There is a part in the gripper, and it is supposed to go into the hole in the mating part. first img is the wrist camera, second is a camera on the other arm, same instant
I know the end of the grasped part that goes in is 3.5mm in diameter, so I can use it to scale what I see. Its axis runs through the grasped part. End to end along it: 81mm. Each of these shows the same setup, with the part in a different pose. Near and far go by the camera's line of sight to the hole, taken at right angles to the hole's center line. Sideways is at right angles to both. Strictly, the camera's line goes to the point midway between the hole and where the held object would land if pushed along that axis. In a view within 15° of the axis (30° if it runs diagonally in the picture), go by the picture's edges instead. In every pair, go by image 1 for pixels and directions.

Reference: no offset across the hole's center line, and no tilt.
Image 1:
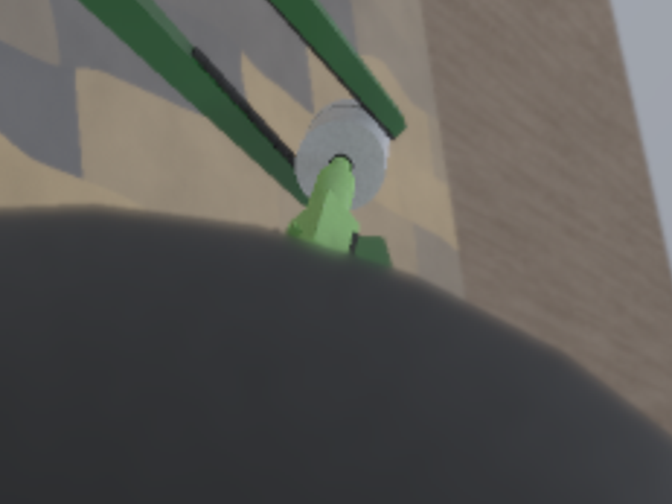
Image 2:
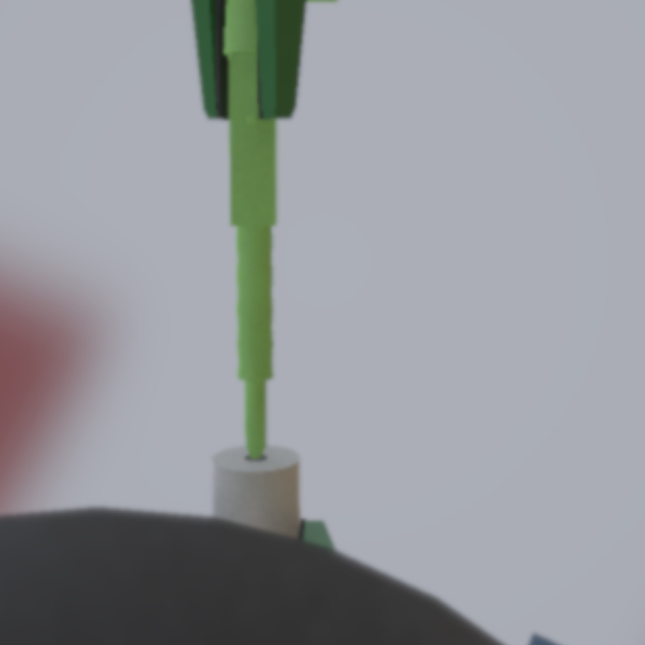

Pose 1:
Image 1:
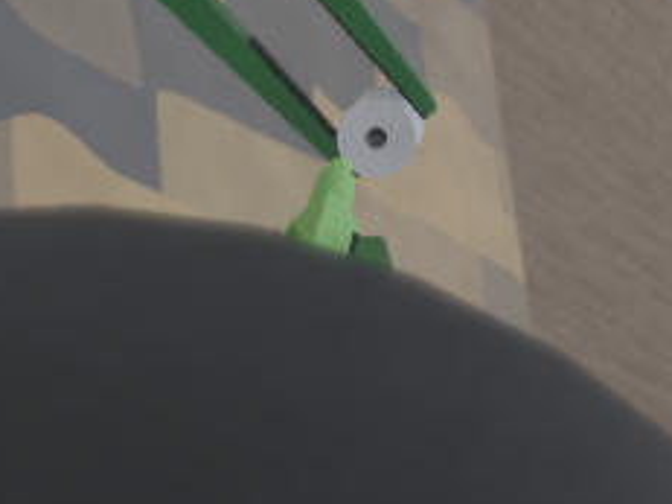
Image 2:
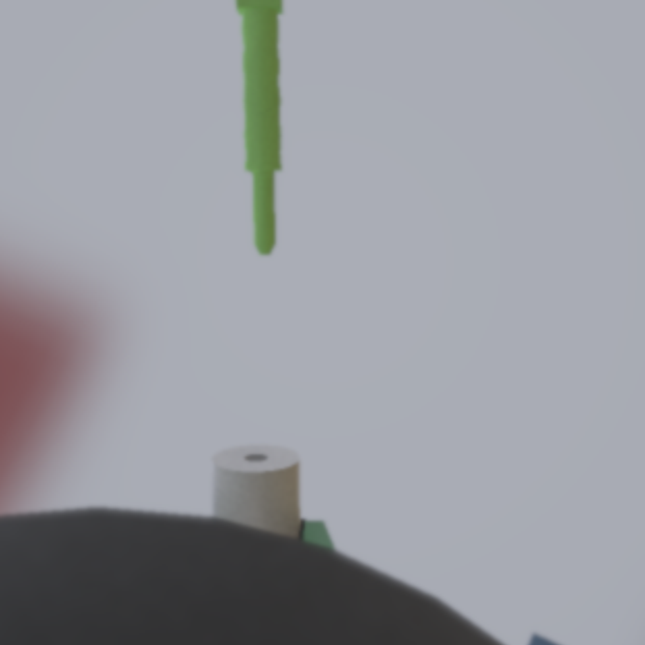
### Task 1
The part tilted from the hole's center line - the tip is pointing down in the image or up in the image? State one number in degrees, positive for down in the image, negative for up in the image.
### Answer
-2
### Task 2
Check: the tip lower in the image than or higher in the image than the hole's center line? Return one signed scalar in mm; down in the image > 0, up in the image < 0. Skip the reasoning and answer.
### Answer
-0.2

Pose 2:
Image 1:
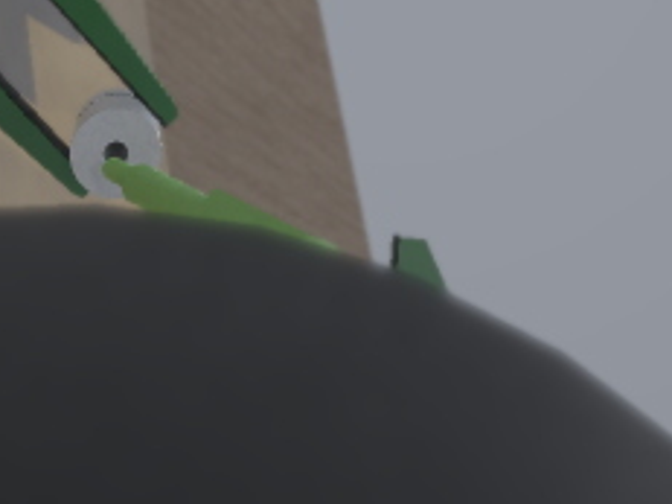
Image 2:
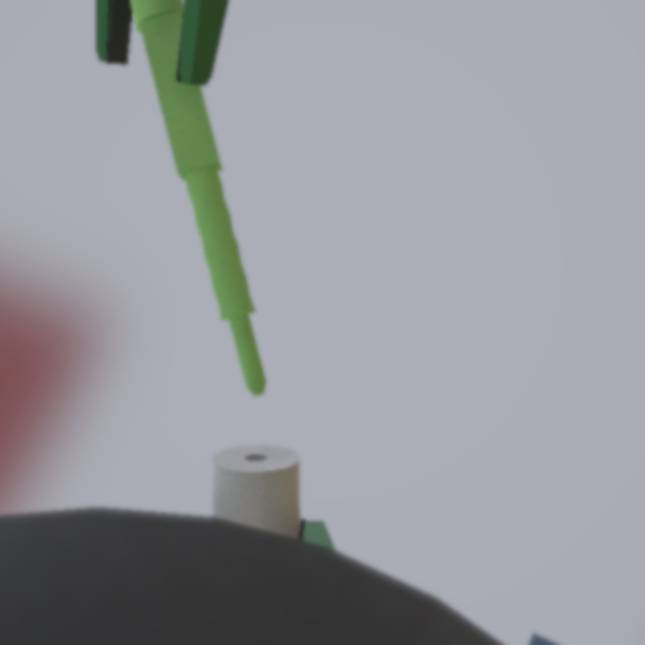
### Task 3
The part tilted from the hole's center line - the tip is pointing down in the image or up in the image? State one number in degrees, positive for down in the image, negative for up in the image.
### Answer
-1
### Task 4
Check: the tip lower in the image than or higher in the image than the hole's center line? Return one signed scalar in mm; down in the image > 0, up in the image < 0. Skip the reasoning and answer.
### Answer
-0.3

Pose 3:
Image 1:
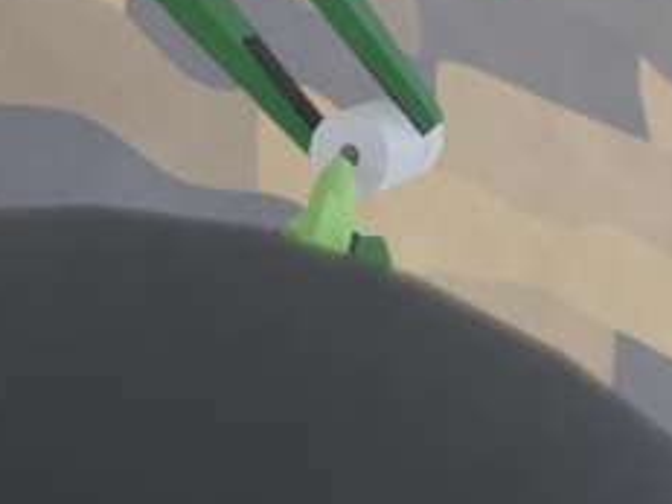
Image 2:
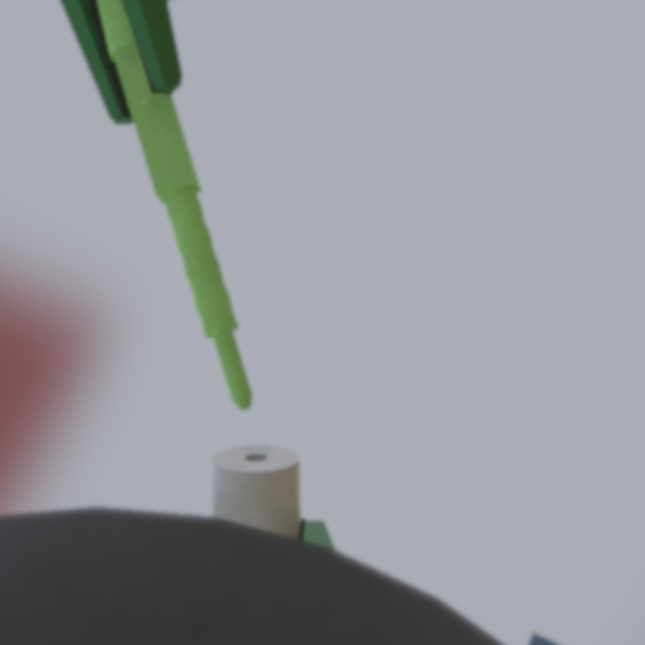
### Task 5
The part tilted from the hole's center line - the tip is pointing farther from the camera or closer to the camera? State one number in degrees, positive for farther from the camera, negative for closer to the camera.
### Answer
22
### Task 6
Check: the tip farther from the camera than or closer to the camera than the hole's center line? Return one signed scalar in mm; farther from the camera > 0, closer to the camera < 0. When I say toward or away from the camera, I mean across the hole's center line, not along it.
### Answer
-2.2

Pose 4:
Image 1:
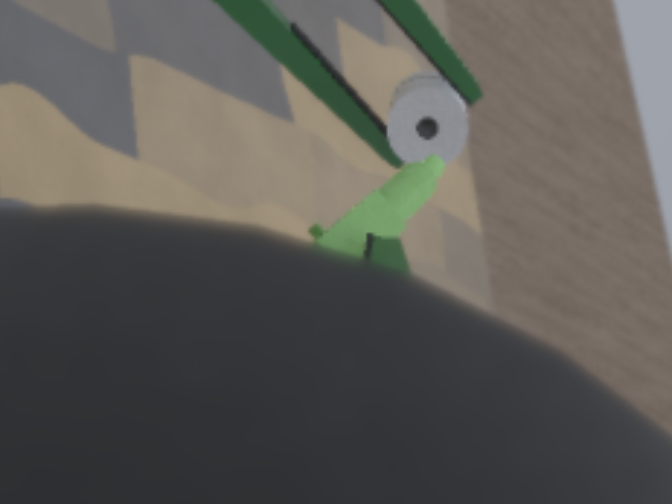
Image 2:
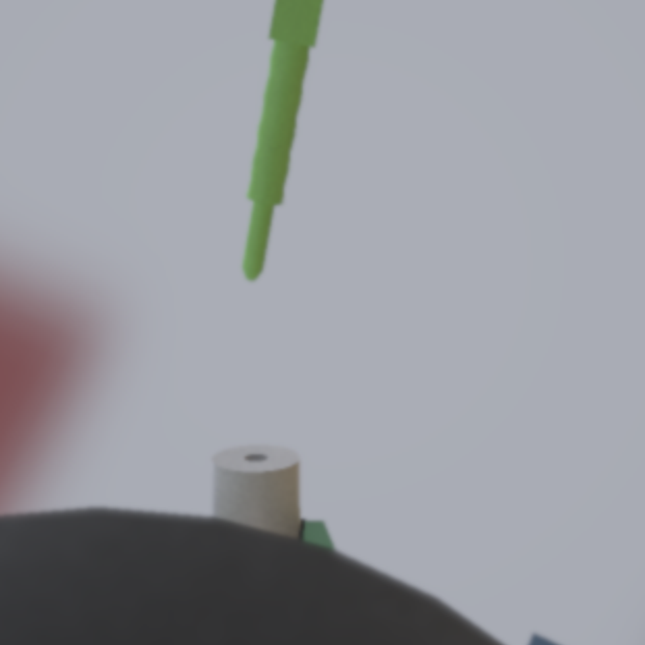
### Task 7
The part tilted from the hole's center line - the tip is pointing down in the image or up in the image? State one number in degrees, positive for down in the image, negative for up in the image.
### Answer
-1
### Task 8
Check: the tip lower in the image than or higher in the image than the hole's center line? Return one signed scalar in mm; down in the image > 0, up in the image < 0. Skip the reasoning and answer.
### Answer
0.4

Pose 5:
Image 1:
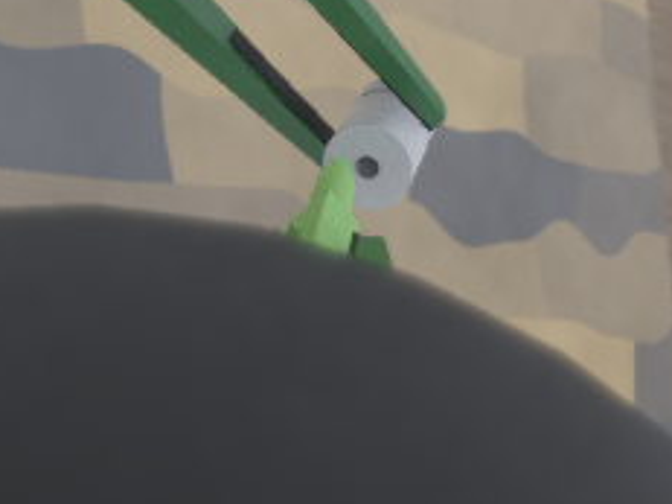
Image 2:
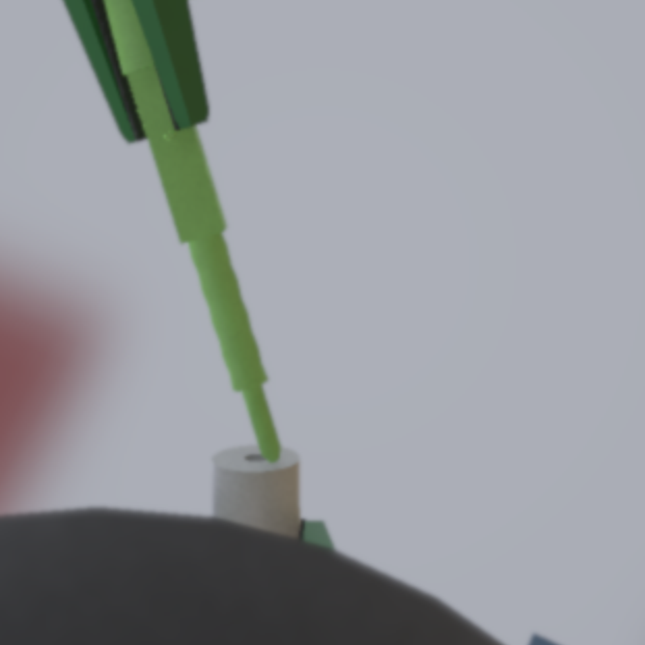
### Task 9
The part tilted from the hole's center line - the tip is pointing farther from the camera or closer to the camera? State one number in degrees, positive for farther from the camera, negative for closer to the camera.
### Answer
16
